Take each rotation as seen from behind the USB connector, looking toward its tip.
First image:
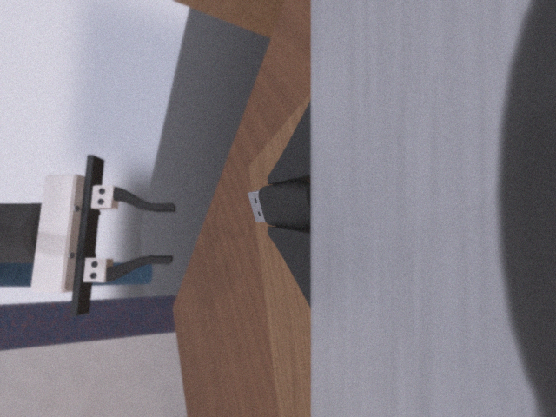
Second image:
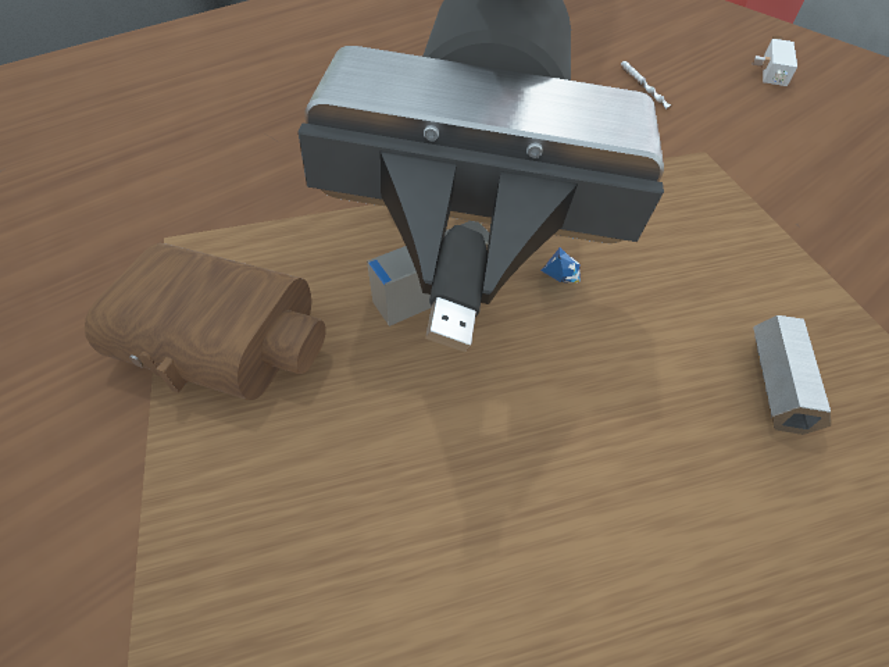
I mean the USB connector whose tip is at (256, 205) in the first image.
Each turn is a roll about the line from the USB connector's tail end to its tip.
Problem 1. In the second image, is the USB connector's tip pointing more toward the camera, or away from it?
toward
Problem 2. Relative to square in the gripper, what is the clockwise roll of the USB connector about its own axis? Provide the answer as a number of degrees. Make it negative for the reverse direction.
-16.7
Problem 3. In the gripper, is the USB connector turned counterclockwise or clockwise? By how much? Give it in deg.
counterclockwise, 16.7 deg
